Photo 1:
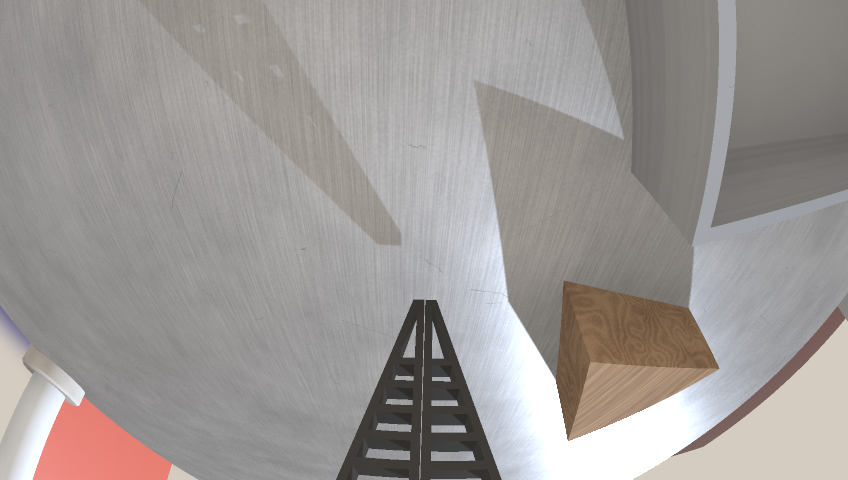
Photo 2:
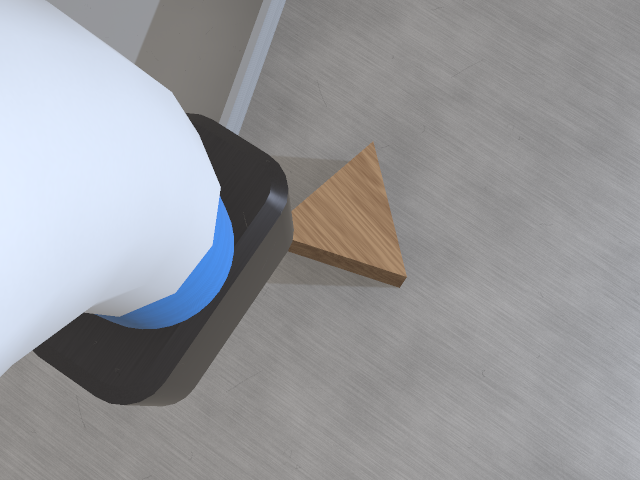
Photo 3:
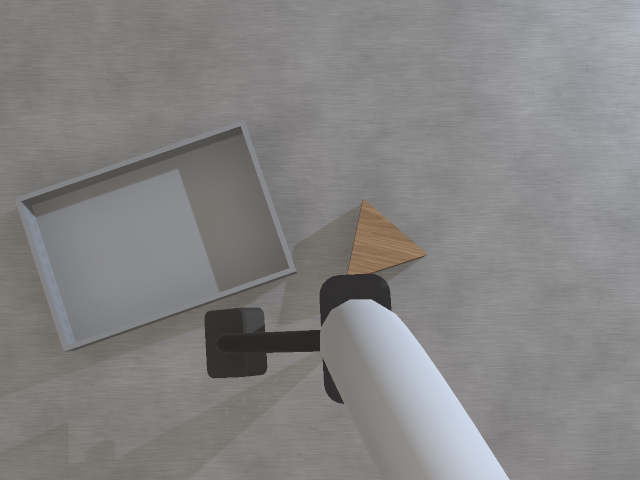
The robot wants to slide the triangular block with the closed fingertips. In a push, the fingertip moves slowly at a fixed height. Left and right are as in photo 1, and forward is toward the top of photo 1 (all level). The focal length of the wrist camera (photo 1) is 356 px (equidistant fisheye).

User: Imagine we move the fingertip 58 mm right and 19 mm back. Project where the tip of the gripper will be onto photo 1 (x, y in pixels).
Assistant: [589, 338]

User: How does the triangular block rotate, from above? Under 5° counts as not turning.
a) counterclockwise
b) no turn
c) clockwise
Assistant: c
